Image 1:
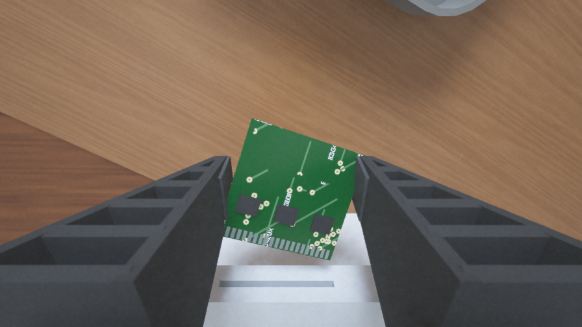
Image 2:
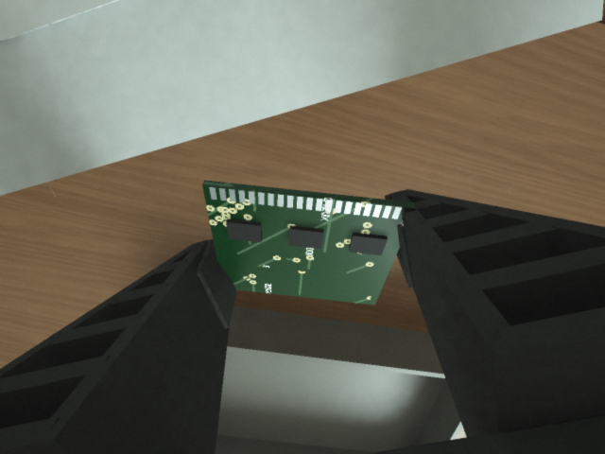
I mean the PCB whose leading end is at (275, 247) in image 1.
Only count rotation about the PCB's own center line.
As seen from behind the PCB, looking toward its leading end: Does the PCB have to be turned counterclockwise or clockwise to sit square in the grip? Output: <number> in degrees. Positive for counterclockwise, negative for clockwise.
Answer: -11.6
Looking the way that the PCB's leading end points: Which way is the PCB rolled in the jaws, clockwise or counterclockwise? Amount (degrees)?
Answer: 11.6° counterclockwise
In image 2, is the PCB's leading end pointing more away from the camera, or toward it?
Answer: Toward
